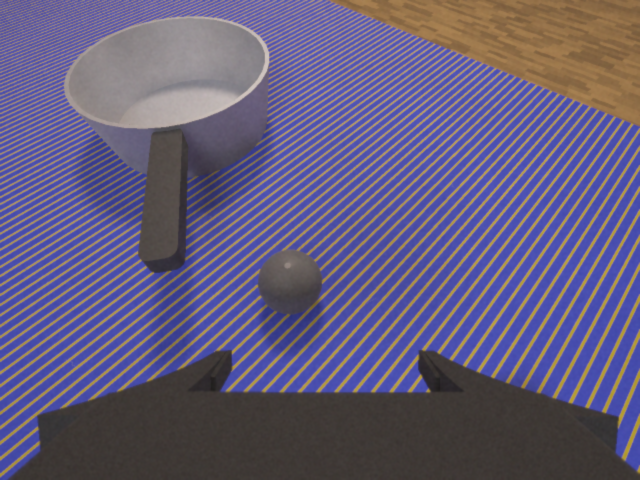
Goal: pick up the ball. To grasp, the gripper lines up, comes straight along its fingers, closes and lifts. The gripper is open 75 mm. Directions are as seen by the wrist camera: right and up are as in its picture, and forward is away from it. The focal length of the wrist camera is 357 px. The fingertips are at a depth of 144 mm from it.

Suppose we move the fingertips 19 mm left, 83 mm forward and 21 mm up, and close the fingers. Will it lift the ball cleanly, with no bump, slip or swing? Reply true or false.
true

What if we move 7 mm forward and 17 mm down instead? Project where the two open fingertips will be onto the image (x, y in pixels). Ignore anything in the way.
[236, 393] and [413, 394]

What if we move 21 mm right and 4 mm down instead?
[284, 368] and [470, 368]

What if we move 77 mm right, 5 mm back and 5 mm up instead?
[427, 350] and [620, 350]

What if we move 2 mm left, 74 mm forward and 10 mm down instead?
[258, 335] and [381, 335]

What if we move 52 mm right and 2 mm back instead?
[362, 361] and [551, 361]

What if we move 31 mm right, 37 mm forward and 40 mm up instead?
[310, 255] and [458, 255]

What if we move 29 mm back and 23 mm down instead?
[210, 459] and [442, 460]
